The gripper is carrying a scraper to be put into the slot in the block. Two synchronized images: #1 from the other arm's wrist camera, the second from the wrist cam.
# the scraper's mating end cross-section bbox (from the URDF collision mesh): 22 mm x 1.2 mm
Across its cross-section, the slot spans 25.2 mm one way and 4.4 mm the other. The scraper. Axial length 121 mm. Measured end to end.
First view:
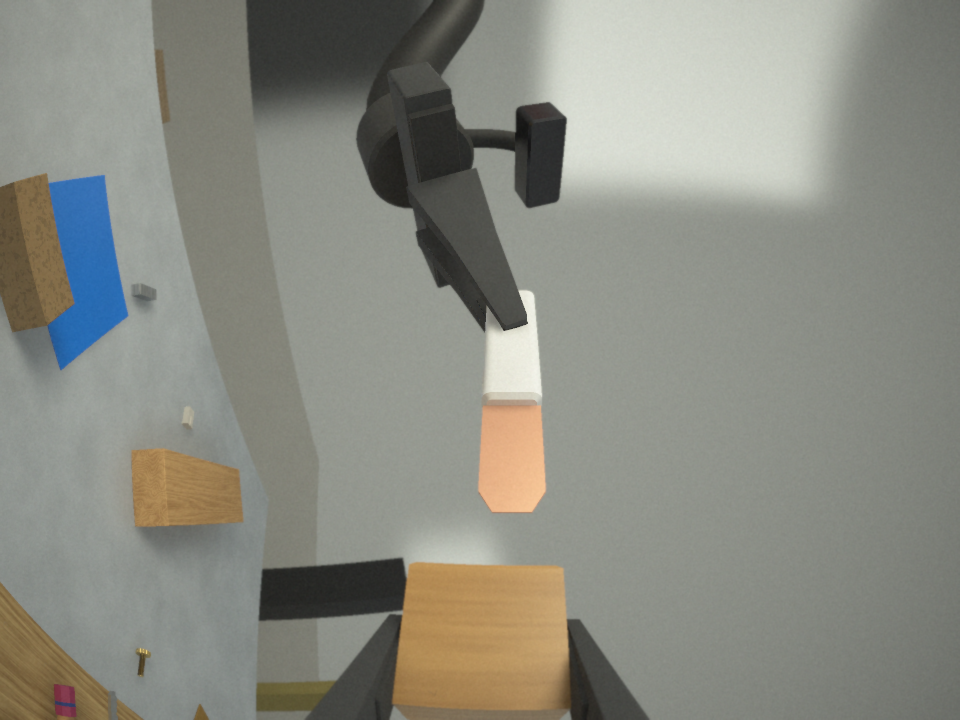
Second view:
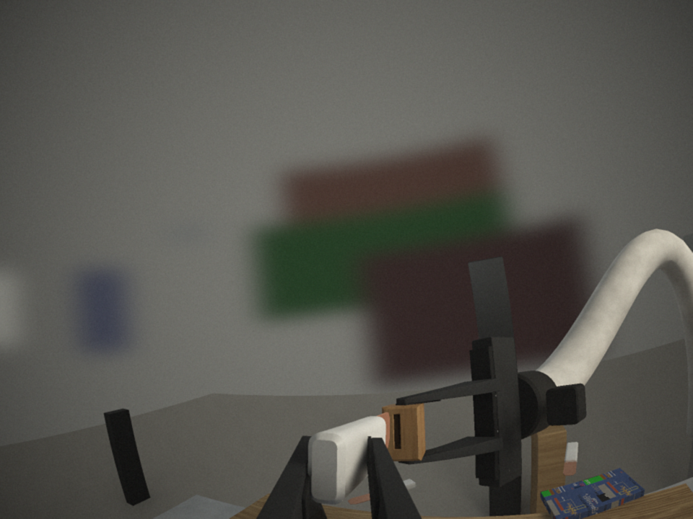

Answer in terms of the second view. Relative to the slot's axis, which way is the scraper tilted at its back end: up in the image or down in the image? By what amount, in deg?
Up, 1°
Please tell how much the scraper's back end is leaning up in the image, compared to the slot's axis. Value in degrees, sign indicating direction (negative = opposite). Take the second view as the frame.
+1
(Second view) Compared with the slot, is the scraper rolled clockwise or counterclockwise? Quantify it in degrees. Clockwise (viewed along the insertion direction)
Clockwise, 2°
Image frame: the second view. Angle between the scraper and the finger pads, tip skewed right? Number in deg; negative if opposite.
+16
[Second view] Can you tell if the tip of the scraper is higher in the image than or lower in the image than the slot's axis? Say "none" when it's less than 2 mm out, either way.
Higher
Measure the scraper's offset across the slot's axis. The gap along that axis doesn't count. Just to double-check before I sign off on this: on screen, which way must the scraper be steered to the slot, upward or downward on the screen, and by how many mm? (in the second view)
Downward, 6 mm
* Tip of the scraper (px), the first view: (511, 512)
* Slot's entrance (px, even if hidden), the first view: (492, 586)
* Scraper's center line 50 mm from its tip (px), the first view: (511, 400)
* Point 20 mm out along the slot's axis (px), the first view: (493, 527)
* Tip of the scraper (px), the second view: (389, 428)
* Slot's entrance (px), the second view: (397, 431)
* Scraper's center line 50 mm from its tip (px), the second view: (373, 439)
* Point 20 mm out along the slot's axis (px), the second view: (392, 435)
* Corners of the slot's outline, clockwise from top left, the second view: (393, 414), (399, 414), (400, 449), (394, 449)
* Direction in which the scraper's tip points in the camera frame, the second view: [0.27, 0.35, 0.90]
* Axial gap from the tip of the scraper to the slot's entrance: 26 mm
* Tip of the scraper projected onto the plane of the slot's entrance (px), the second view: (396, 423)
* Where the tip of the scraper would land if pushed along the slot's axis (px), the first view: (512, 587)
